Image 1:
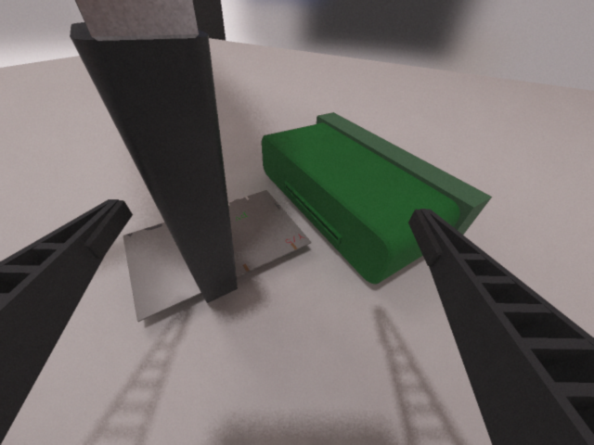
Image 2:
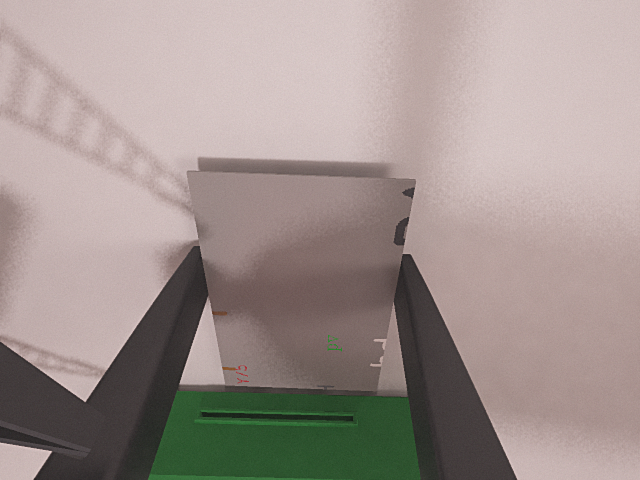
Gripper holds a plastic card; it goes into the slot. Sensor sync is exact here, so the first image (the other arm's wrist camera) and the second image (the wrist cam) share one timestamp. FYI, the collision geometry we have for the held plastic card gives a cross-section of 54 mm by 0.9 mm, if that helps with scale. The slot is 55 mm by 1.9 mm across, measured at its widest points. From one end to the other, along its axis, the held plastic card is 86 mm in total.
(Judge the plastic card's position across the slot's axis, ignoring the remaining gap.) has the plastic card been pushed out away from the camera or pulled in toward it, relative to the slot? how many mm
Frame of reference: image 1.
pushed out away from the camera, 9.8 mm

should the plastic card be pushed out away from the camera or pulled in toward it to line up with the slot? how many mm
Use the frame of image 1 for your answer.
pulled in toward the camera, 9.8 mm
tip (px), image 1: (286, 213)
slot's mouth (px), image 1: (308, 209)
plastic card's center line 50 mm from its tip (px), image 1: (205, 244)
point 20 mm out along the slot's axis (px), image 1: (278, 221)
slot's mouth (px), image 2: (276, 415)
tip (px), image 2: (301, 387)
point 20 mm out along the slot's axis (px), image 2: (274, 383)
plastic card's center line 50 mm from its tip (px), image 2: (301, 286)
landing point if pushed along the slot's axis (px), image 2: (301, 402)
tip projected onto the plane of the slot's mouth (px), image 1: (300, 208)

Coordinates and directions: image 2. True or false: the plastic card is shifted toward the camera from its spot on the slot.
False

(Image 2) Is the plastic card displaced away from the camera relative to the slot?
Yes
